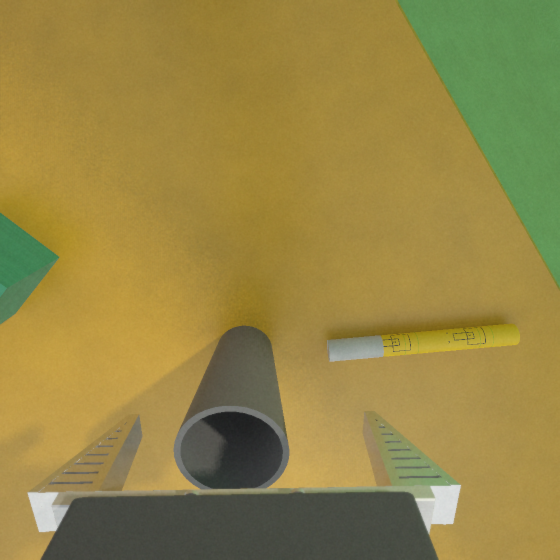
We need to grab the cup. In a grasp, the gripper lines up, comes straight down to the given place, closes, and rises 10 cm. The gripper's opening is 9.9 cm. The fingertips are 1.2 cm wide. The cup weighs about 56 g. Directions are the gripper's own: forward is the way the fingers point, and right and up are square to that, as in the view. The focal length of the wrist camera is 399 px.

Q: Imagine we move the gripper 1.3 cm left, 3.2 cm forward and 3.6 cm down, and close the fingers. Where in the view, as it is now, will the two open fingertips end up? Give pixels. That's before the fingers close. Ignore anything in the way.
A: (143, 438) and (323, 435)

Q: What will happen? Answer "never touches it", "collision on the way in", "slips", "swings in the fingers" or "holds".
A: holds

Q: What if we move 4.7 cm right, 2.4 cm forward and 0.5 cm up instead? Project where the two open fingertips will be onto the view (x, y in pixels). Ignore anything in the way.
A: (248, 382) and (446, 379)

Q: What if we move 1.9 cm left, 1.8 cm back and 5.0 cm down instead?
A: (98, 545) and (321, 540)

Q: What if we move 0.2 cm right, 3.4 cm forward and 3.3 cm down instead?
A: (171, 431) and (349, 428)

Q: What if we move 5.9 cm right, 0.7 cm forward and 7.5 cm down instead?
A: (275, 530) and (461, 526)
